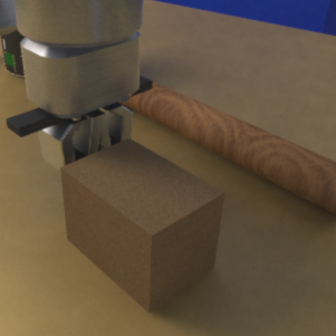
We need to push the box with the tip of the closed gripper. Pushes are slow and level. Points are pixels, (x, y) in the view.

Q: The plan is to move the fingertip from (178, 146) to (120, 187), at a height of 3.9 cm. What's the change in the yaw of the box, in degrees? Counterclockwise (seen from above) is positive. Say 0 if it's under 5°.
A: 24

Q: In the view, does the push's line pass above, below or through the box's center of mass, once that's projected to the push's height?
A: Above it

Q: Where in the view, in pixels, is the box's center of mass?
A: (138, 218)
